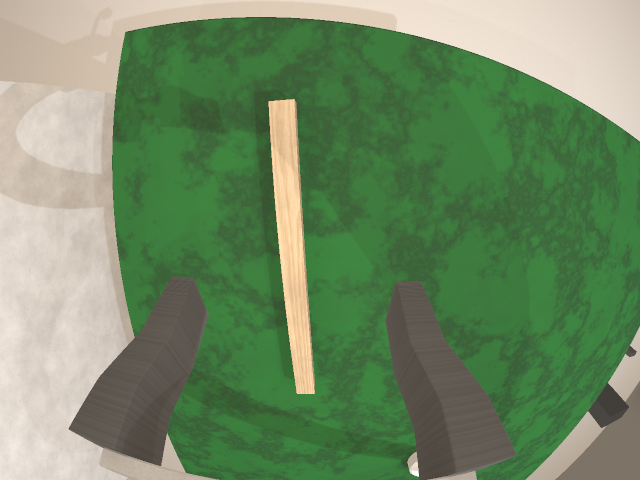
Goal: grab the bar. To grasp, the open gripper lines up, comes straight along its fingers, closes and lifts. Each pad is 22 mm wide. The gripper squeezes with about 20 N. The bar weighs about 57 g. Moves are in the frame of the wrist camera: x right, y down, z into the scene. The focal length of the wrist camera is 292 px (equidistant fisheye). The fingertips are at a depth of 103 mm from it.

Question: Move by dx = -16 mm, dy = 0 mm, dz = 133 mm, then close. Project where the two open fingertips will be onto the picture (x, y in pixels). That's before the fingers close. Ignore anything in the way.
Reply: (247, 266) and (332, 268)

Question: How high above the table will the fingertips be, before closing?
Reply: 13 mm

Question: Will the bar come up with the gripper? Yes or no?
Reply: Yes
